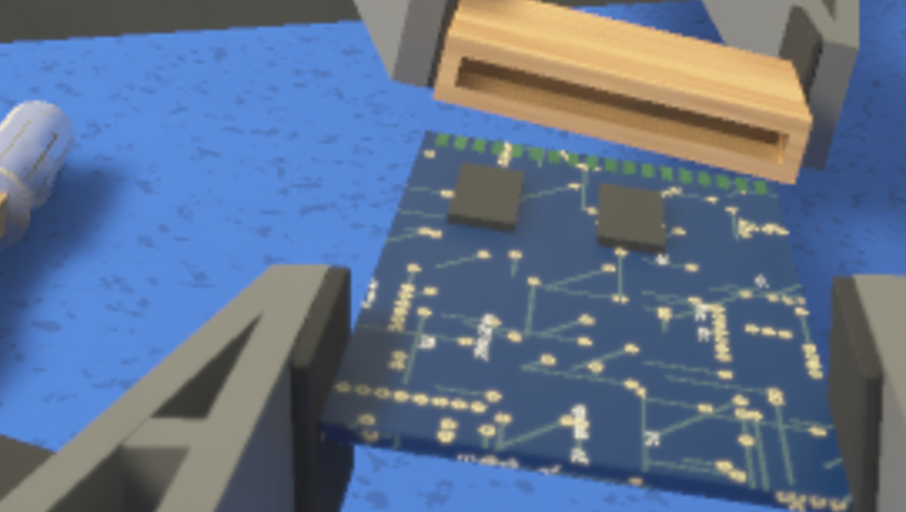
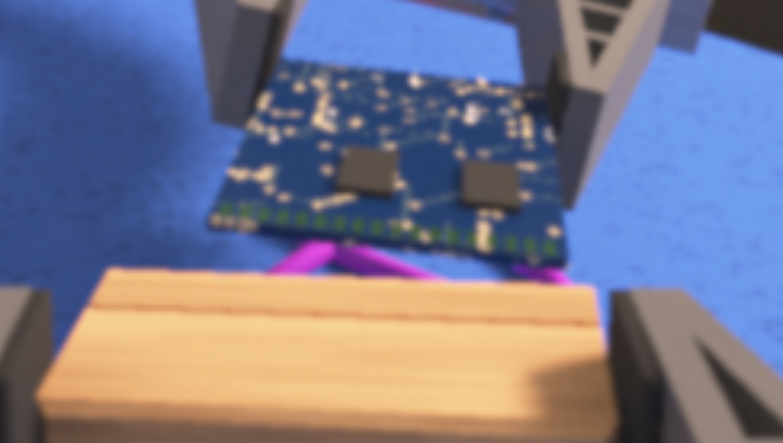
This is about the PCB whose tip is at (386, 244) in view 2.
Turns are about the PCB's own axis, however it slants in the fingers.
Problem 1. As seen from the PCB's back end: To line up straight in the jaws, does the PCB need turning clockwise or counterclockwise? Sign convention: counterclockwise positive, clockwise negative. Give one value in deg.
8.0
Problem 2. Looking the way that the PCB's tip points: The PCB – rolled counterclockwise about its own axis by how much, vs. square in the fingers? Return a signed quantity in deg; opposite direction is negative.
-8.0
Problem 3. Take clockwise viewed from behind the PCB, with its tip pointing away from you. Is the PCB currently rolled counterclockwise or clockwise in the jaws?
Clockwise
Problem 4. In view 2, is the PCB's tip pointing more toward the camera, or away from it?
Toward
